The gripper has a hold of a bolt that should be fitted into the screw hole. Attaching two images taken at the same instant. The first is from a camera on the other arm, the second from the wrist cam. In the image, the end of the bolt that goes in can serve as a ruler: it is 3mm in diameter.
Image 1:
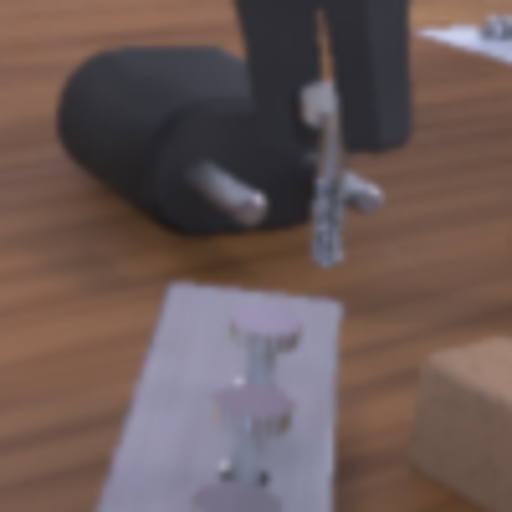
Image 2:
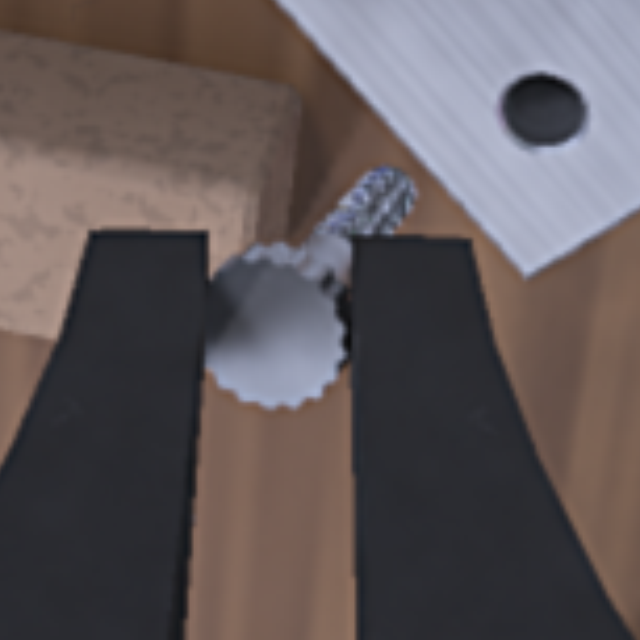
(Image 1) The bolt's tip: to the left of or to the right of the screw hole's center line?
right
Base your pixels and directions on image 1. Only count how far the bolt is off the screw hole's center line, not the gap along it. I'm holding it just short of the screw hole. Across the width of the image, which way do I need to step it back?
To the left.
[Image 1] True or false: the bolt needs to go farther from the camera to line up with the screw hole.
True
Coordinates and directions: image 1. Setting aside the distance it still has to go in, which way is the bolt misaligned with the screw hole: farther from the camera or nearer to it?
Nearer
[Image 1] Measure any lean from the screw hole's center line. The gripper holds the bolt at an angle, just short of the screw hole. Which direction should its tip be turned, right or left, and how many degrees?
Left, 2 degrees
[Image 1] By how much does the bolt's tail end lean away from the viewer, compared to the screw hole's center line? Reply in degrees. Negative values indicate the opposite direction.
-13
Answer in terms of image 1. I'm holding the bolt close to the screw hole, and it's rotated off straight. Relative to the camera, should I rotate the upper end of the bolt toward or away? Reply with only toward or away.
away
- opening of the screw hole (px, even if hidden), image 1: (269, 318)
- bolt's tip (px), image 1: (325, 259)
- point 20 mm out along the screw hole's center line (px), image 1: (287, 146)
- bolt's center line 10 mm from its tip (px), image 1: (331, 178)
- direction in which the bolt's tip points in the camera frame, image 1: [0.00, 0.81, 0.58]
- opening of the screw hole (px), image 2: (543, 113)
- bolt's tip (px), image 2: (389, 191)
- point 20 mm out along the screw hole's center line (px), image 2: (495, 318)
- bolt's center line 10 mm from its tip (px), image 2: (331, 259)
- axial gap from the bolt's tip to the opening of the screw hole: 9.2 mm
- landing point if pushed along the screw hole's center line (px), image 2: (417, 106)
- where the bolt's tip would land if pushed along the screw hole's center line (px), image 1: (316, 338)
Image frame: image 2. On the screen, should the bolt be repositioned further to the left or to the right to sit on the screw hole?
It should be repositioned further to the right.
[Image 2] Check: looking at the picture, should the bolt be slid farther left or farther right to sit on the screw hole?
Farther right
